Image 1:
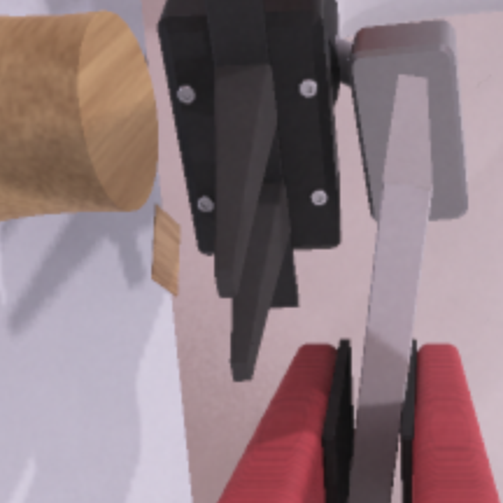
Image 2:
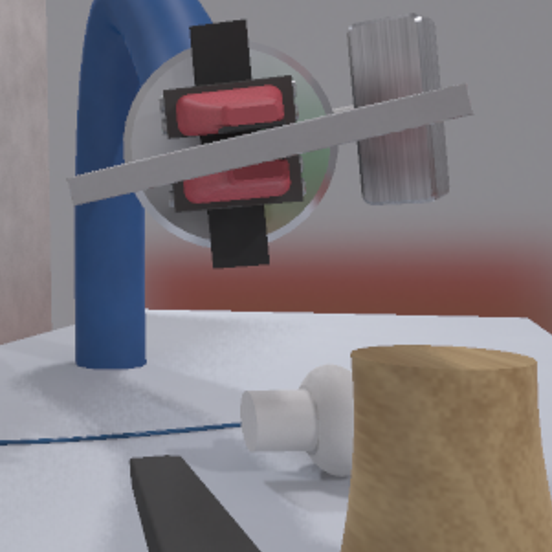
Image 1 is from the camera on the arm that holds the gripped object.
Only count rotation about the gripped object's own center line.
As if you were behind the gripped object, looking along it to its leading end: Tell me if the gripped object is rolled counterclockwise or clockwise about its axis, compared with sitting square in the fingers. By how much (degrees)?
Clockwise, 8°
